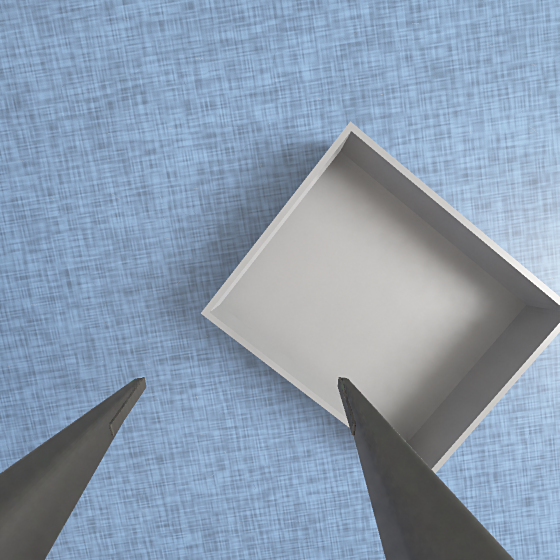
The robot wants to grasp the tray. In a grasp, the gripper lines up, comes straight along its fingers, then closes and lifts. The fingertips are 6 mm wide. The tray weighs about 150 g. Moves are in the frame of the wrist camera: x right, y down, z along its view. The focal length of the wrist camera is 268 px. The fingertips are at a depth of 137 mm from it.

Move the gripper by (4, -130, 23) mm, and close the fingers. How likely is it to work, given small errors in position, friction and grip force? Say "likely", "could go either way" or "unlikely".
unlikely

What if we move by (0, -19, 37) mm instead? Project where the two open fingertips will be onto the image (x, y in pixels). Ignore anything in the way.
(174, 330) and (325, 330)

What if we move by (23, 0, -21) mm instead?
(175, 400) and (401, 399)
